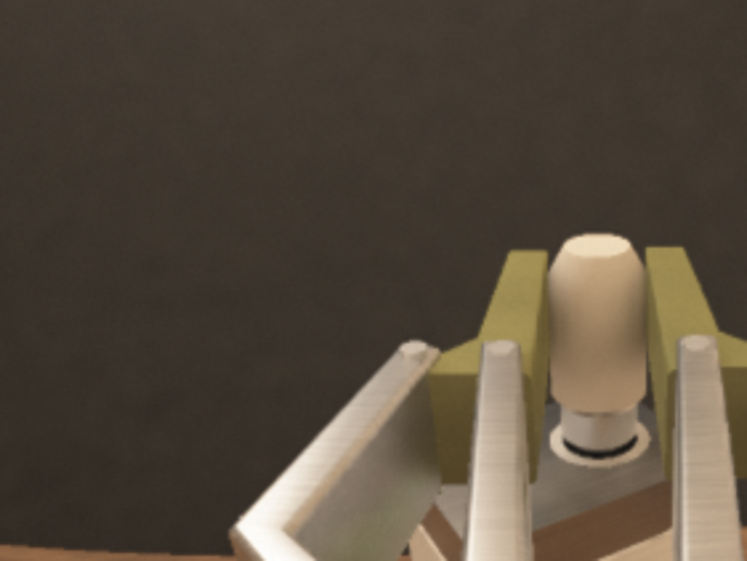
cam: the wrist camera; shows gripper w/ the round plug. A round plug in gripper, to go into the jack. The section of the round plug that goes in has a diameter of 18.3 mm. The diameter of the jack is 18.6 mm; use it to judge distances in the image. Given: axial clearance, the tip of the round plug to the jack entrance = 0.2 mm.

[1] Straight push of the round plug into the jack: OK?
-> Yes. It's lined up and straight, so guide it straight in.
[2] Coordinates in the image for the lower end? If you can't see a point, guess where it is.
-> (598,437)
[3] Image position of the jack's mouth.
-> (599,438)
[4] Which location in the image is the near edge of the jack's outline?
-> (600,459)
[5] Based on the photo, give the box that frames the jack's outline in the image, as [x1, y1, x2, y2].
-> [562, 419, 637, 459]
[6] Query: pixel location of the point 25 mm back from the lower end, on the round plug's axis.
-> (598,347)
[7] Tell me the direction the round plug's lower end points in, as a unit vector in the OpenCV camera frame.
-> [0.04, 0.94, 0.33]
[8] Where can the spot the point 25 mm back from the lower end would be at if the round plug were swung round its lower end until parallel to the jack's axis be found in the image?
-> (597,347)
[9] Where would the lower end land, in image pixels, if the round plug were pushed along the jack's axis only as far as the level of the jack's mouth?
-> (598,438)
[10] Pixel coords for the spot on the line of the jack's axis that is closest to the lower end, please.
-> (599,437)
